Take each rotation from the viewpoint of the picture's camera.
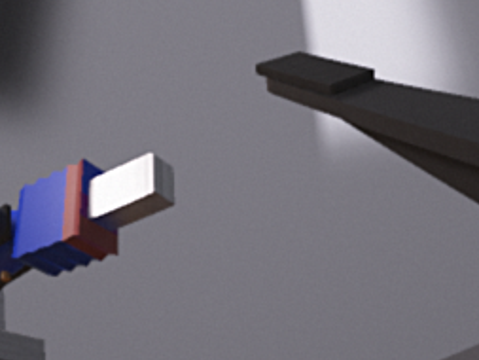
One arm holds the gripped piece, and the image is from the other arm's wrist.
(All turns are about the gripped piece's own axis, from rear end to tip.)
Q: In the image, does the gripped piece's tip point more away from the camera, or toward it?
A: toward
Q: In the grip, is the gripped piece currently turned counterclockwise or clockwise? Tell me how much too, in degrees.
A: 6° clockwise
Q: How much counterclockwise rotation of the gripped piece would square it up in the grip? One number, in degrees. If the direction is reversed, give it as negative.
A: 6
